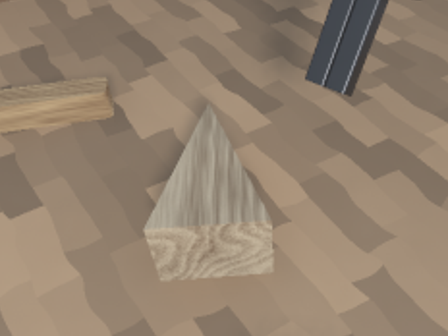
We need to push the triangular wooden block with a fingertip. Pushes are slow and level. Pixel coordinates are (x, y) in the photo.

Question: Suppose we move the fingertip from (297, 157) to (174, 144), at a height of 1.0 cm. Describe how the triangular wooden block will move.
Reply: It slides, and turns counterclockwise by about 20° (seen from above).
